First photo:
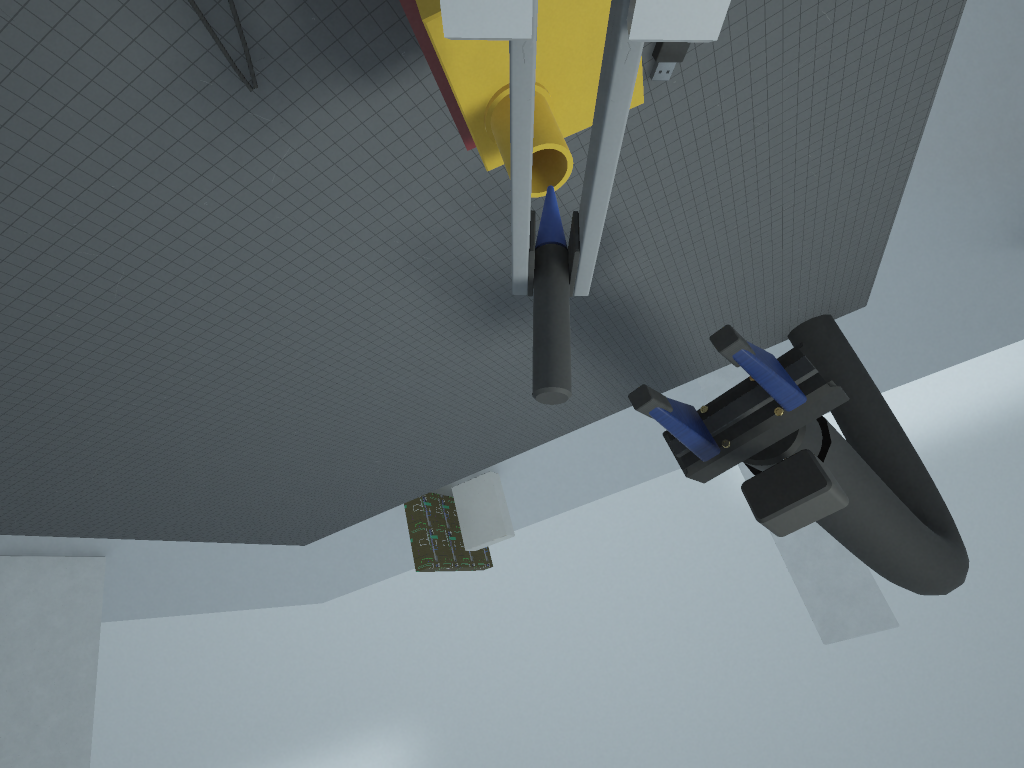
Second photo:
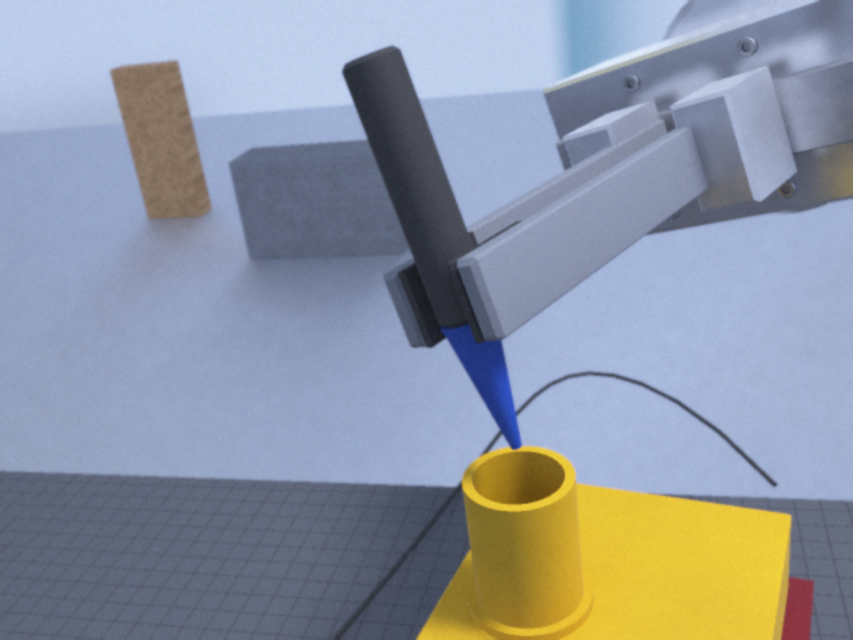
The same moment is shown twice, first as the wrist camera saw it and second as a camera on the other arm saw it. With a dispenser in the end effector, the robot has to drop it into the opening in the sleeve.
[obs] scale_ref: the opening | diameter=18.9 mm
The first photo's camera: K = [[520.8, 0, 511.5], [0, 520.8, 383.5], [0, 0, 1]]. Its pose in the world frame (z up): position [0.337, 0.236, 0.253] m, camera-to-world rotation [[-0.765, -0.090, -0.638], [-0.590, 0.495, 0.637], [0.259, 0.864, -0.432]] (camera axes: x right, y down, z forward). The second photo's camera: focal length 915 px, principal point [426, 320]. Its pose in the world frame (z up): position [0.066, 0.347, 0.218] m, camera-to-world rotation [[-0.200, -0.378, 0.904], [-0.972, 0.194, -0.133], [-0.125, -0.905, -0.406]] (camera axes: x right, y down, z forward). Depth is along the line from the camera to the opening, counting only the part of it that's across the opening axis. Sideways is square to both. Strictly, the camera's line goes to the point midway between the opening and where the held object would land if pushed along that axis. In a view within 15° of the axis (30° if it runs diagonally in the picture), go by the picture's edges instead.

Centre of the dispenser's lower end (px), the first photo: [550, 187]
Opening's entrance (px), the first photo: [542, 171]
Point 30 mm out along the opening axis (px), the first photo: [568, 234]
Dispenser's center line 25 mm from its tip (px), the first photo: [550, 244]
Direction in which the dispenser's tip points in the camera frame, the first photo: [0.03, -0.91, 0.42]
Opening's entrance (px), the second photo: [518, 476]
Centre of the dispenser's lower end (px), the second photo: [516, 447]
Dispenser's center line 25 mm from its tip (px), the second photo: [473, 333]
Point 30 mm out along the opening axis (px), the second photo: [504, 344]
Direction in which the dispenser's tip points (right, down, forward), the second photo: [0.35, 0.91, 0.23]
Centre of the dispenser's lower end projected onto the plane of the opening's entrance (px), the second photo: [519, 479]
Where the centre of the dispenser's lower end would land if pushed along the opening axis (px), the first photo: [544, 172]

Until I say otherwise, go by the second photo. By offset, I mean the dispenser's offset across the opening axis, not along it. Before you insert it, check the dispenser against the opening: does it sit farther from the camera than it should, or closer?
Closer

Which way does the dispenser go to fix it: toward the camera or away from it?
Away from the camera, 1 mm.

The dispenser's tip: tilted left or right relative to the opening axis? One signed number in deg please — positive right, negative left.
14

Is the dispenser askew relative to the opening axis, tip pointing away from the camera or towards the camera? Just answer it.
Towards

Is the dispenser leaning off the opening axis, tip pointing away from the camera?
No

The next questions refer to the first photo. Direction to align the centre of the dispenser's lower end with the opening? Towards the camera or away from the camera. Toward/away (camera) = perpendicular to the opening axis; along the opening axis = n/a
Towards

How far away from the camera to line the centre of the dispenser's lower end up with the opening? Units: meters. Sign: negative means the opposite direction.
-0.001
